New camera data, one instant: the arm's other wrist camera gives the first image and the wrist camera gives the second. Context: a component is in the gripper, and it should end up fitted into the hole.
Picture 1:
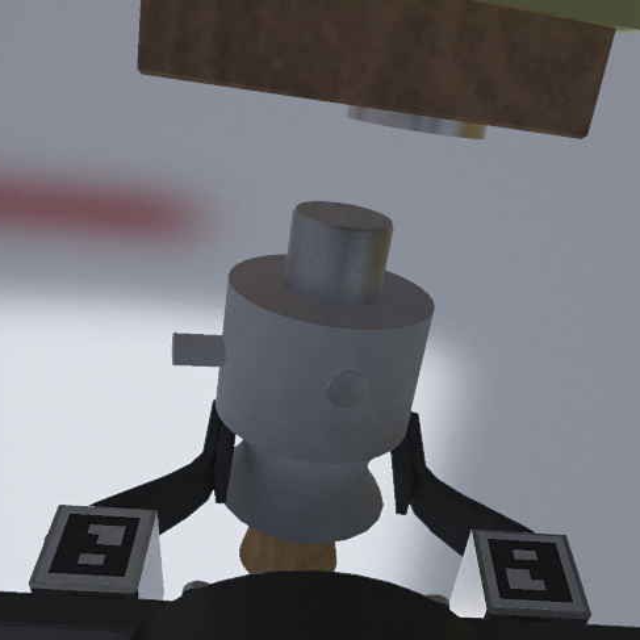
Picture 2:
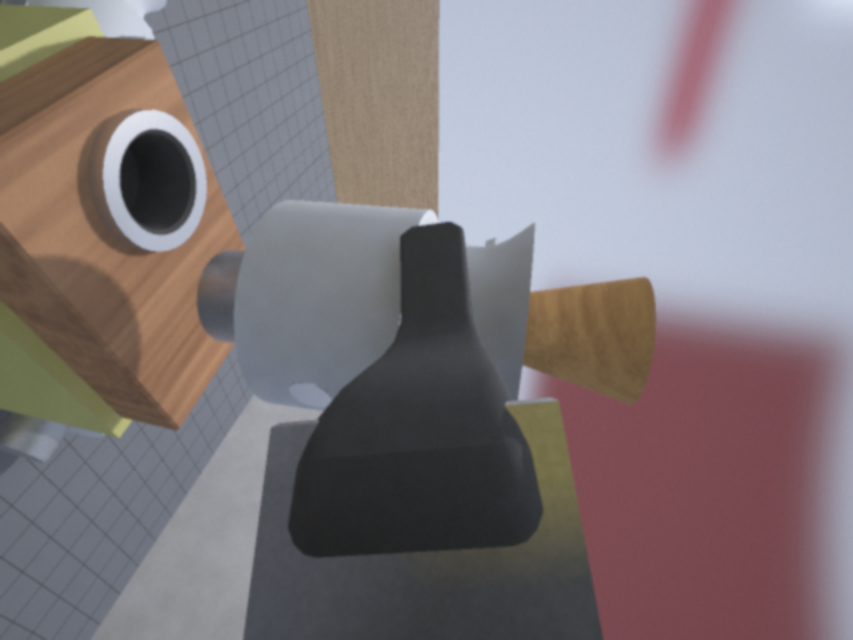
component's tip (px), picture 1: x=344, y=214
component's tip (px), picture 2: x=224, y=295
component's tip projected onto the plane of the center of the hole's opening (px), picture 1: x=358, y=123
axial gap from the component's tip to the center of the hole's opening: 17.2 mm

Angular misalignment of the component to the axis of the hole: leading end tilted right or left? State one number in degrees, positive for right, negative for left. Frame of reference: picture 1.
0
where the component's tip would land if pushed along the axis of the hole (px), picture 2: x=156, y=284
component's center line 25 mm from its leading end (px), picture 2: x=334, y=307

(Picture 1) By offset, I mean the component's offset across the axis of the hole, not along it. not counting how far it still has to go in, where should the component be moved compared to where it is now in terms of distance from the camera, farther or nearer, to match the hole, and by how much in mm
farther, 18.9 mm

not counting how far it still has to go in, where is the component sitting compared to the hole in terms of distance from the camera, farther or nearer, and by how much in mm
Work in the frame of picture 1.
nearer, 18.9 mm

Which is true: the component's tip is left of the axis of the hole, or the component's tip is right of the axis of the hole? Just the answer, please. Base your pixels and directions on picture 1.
left

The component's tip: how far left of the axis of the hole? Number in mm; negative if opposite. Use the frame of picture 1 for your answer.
11.2
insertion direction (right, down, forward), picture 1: [0.15, -0.92, -0.35]
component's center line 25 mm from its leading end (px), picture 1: x=325, y=330
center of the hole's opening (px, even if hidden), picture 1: x=415, y=127

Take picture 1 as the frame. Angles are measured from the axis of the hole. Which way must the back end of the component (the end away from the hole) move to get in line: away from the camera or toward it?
Toward it
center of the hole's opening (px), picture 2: x=161, y=183

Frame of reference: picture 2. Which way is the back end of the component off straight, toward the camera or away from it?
Away from the camera, by 2°.

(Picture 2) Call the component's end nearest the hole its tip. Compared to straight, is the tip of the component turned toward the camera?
Yes

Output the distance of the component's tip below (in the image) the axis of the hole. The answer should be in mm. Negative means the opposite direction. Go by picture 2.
22.0

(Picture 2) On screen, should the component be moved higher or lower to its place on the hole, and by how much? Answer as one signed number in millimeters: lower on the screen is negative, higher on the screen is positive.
+22.0 mm
